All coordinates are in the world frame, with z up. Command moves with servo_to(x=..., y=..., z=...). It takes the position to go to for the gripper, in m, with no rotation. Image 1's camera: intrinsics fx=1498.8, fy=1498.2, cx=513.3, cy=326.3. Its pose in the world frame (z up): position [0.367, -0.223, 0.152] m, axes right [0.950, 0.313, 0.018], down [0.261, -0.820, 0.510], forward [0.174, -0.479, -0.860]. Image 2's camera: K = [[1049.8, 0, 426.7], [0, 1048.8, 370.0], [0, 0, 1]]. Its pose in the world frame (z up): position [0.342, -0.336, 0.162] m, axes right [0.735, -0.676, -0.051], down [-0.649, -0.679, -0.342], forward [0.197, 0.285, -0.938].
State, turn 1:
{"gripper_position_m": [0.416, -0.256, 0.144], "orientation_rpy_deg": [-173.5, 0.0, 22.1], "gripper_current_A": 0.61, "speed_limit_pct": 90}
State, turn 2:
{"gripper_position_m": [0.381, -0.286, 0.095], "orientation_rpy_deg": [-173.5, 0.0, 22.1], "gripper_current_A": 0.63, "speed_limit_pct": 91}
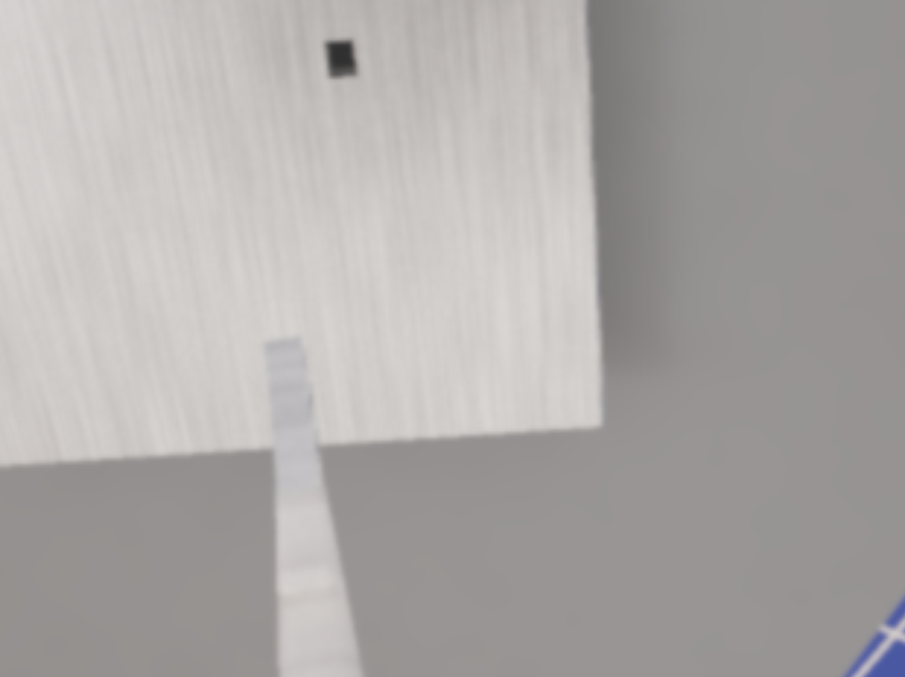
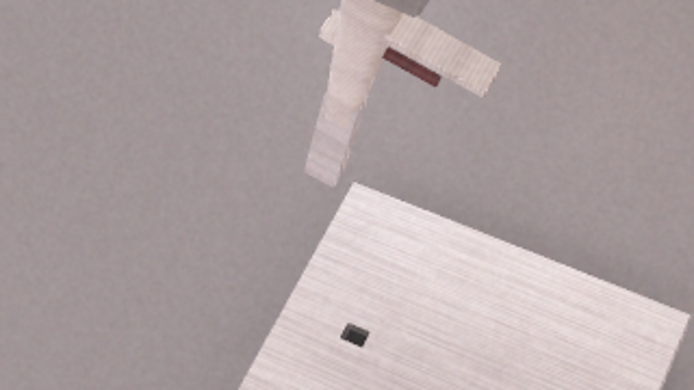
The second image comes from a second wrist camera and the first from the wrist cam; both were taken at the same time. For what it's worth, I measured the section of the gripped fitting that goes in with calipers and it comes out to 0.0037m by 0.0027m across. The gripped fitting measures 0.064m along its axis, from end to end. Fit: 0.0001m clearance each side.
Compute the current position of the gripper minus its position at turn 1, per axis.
[-0.035, -0.030, -0.049]
